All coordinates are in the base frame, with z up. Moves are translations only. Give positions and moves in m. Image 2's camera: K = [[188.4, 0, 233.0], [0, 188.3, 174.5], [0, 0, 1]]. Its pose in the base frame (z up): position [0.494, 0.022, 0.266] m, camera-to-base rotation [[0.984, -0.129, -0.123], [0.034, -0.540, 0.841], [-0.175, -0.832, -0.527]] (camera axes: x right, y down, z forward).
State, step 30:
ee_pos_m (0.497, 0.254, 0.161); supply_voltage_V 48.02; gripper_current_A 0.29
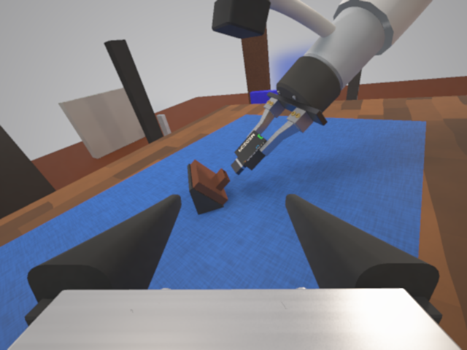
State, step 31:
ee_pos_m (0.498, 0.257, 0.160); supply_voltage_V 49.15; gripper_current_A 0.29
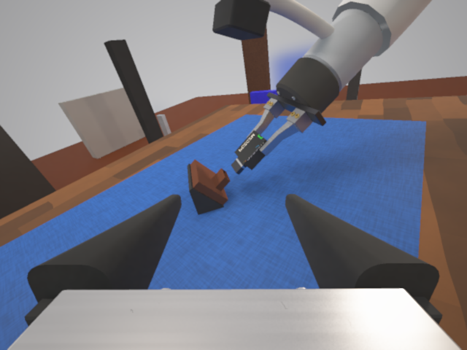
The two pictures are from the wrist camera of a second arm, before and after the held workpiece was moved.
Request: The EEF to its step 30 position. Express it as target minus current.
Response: (-0.001, -0.003, 0.001)
